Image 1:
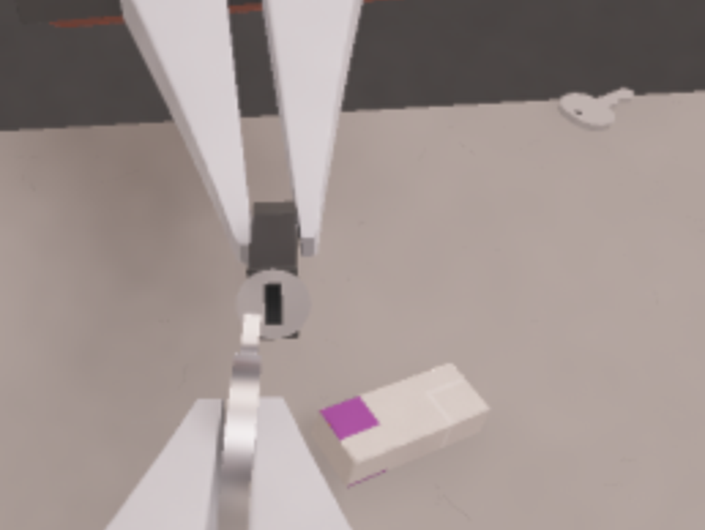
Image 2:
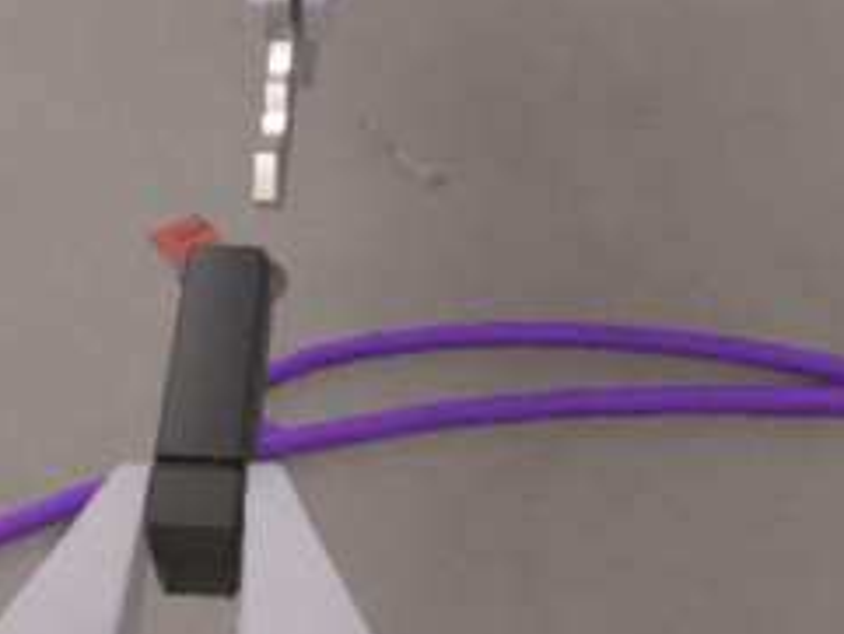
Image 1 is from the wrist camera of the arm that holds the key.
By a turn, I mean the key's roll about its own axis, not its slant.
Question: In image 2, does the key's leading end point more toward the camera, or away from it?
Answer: Toward

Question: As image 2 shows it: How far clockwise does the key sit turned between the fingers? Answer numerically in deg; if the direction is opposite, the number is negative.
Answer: -6
